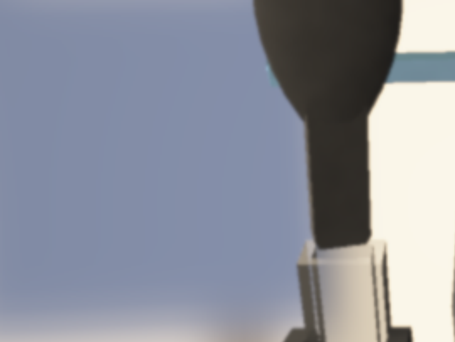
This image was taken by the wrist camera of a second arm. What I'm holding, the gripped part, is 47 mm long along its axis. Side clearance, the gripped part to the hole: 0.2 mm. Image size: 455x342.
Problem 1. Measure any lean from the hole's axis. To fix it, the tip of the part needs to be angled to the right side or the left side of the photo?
It needs to be angled to the right side.
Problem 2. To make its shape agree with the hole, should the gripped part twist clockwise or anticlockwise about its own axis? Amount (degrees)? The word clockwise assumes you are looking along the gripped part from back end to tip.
18.0° clockwise
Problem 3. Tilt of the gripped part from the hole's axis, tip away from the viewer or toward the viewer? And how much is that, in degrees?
0.7° away
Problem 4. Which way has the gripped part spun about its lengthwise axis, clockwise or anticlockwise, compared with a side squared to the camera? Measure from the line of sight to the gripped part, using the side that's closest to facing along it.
anticlockwise
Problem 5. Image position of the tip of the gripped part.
(341, 242)
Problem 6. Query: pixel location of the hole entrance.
(342, 251)
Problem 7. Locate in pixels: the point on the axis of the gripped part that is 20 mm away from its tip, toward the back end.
(334, 97)
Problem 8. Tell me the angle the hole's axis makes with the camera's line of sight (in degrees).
62.3
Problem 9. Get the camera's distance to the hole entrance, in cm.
10.7 cm
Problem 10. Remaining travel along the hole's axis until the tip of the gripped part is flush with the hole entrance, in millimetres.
1.3 mm
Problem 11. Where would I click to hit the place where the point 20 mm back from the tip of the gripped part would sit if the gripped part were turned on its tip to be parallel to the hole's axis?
(327, 97)
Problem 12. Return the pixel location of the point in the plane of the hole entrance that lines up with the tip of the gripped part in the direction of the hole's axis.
(342, 251)
